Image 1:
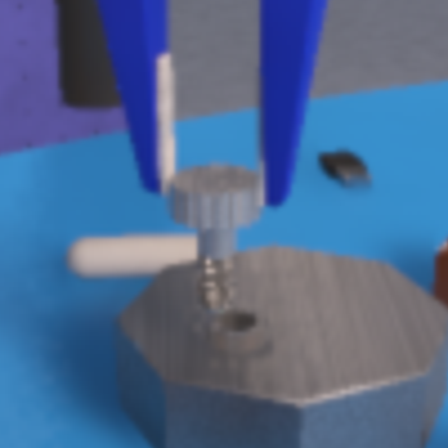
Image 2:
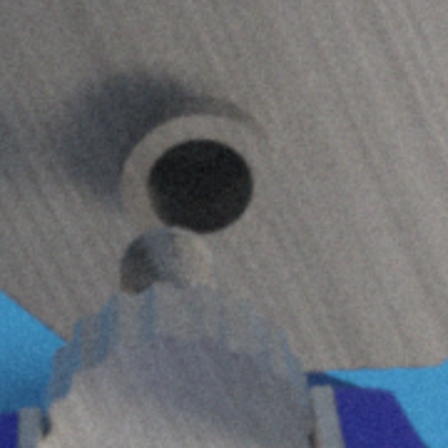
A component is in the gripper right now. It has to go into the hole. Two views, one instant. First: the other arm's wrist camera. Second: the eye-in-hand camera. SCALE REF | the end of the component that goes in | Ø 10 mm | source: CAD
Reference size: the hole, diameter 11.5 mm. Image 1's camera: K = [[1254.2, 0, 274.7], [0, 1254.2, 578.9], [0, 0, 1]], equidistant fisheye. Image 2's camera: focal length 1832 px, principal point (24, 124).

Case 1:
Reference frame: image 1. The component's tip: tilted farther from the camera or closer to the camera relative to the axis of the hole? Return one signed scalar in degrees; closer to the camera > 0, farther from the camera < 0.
1
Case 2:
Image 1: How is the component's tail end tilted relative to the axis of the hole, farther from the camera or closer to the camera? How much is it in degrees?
farther, 1 degree
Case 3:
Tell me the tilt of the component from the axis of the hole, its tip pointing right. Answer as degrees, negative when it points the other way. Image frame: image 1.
0
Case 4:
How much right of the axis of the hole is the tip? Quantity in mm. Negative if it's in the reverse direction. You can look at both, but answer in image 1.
-5.7
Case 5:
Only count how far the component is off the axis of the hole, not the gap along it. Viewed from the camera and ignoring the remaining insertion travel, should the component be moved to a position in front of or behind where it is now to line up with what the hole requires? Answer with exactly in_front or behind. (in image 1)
behind
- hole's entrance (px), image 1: (237, 320)
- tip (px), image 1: (216, 304)
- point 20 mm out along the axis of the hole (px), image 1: (237, 254)
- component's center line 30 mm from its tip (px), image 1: (215, 199)
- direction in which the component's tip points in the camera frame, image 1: [-0.01, 0.79, 0.61]
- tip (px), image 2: (166, 266)
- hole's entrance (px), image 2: (199, 187)
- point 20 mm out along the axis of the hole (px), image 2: (211, 278)
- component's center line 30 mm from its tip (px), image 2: (176, 420)
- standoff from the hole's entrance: 7.1 mm
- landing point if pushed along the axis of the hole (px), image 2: (164, 234)
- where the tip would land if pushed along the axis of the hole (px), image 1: (216, 327)
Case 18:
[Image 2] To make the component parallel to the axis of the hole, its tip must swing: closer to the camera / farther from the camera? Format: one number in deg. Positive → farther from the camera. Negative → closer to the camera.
-1
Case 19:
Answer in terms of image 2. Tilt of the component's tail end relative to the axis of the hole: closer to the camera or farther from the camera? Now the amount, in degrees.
closer, 1 degree
